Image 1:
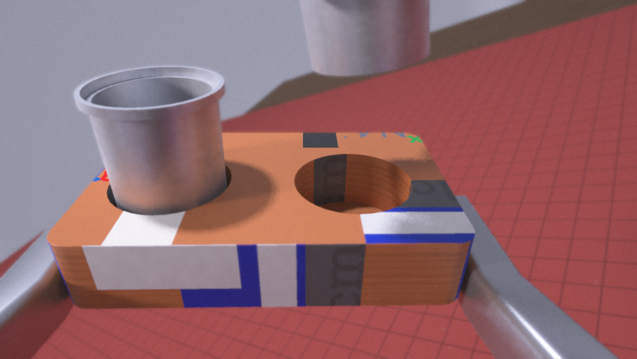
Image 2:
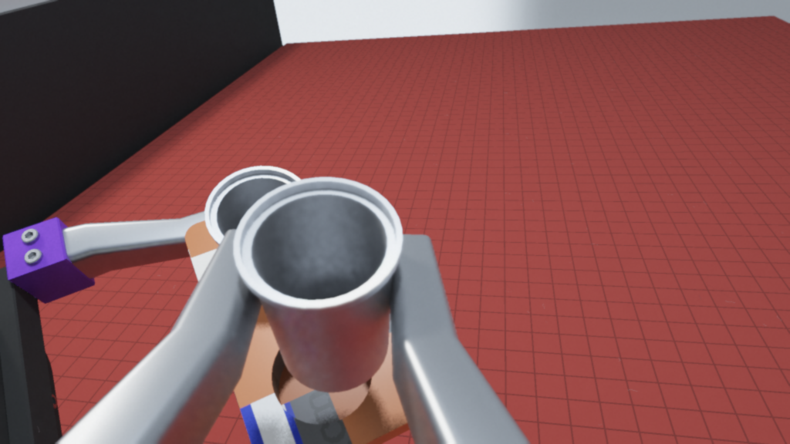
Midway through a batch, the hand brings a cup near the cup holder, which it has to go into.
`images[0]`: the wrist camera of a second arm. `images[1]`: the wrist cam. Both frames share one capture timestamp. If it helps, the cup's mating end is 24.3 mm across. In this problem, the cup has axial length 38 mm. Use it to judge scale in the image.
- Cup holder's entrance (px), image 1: x=352, y=180
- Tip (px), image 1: x=369, y=58
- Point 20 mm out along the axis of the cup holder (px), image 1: x=358, y=97
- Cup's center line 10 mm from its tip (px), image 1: x=364, y=6
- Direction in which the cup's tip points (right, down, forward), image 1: [0.16, 0.86, 0.49]
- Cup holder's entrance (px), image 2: x=322, y=371
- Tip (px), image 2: x=335, y=341
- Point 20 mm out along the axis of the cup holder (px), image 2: x=317, y=348
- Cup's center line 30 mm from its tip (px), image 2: x=323, y=262
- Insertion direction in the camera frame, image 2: [-0.05, 0.51, 0.86]
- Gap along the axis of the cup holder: 27.2 mm
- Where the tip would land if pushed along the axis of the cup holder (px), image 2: x=339, y=372
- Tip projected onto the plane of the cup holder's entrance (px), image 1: x=360, y=171

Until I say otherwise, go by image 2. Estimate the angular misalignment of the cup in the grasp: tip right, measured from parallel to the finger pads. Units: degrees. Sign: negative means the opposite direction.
3

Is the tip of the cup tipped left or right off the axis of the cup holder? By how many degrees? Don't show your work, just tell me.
Right, 1 degree

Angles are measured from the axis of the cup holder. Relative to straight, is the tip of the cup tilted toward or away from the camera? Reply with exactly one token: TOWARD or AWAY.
TOWARD

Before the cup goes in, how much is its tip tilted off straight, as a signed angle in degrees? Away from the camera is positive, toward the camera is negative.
-10°

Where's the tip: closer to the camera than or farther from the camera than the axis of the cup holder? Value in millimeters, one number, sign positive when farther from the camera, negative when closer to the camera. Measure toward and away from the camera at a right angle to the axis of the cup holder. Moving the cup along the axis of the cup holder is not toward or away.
-1.4

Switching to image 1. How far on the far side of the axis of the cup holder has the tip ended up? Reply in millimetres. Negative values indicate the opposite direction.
4.3

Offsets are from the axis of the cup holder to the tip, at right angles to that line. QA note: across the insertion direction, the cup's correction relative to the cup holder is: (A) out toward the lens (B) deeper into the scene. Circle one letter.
A
